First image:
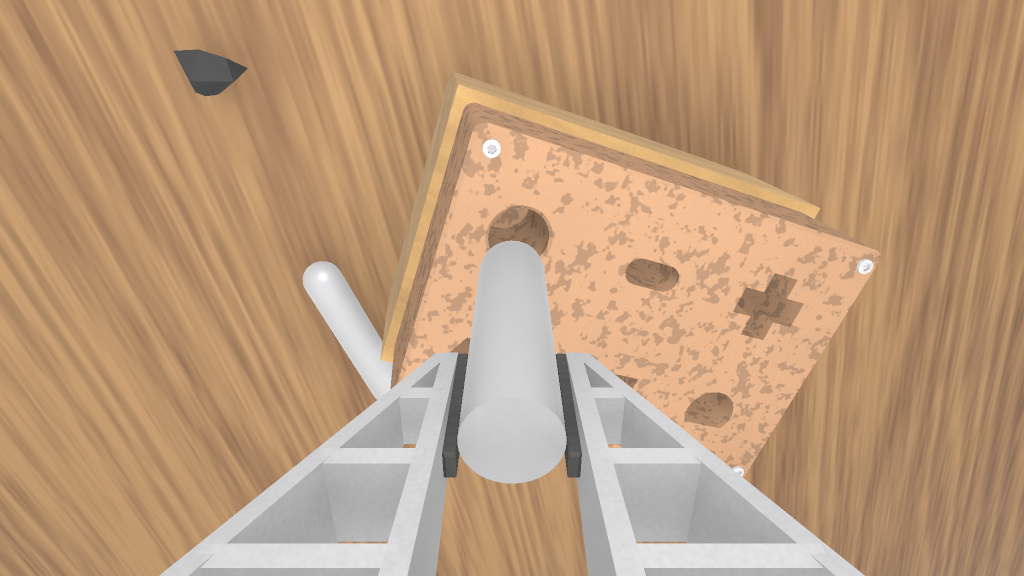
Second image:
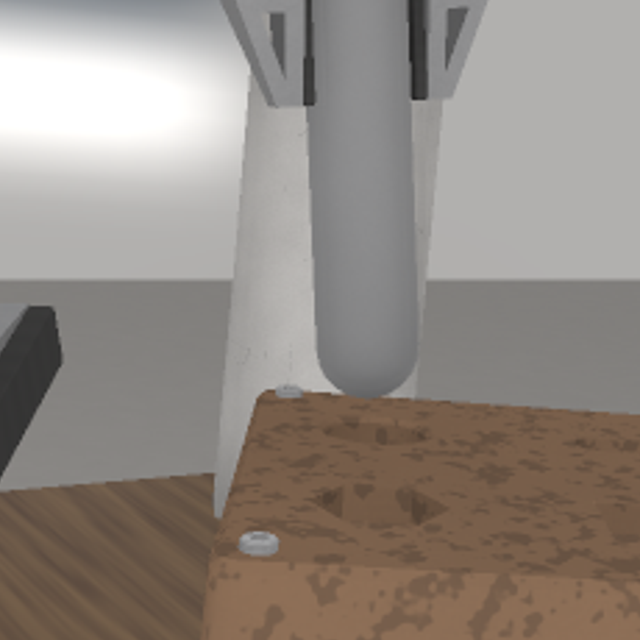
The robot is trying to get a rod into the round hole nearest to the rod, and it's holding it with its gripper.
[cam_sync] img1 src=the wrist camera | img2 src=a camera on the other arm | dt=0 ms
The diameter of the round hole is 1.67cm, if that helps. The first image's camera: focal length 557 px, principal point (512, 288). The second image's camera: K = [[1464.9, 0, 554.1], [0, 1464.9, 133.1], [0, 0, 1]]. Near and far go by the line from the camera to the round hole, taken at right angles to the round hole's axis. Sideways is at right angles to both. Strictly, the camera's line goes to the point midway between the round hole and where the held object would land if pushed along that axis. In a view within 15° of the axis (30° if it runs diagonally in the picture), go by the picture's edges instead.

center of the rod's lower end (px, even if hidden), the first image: (511, 261)
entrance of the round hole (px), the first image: (519, 238)
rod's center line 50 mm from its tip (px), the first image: (511, 367)
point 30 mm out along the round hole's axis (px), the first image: (539, 285)
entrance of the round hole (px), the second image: (375, 429)
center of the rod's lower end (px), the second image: (369, 396)
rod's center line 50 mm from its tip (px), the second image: (357, 79)
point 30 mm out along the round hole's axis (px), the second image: (393, 245)
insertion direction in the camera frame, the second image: [-0.10, 0.99, 0.03]
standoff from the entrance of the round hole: 6 mm
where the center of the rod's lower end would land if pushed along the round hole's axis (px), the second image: (366, 436)
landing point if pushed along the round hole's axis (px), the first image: (508, 252)

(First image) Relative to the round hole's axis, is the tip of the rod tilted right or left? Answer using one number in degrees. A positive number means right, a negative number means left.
+7

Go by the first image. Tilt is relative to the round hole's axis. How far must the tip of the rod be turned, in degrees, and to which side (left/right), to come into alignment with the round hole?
7 degrees, left

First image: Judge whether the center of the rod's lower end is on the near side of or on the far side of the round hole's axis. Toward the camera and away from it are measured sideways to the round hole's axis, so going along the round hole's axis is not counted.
far side

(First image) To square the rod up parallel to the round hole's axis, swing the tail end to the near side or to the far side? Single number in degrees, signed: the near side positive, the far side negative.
-3

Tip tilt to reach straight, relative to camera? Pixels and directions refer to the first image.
3° toward the camera.

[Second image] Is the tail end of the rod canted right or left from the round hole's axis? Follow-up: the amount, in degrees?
left, 8°

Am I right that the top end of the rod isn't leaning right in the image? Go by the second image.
Yes

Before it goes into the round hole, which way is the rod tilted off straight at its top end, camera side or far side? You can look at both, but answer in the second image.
Camera side
